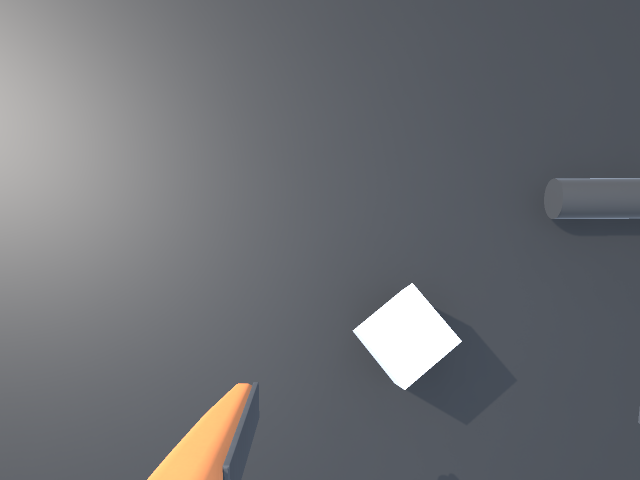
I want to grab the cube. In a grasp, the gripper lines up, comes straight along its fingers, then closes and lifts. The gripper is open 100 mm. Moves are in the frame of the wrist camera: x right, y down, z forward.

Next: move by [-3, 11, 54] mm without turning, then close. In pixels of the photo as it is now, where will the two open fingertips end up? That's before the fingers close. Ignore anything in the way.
[269, 379] and [534, 382]

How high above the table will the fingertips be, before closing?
5 mm

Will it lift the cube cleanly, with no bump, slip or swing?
No.

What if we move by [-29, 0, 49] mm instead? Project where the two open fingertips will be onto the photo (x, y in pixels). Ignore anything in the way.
[199, 354] and [470, 357]

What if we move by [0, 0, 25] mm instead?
[269, 373] and [586, 376]
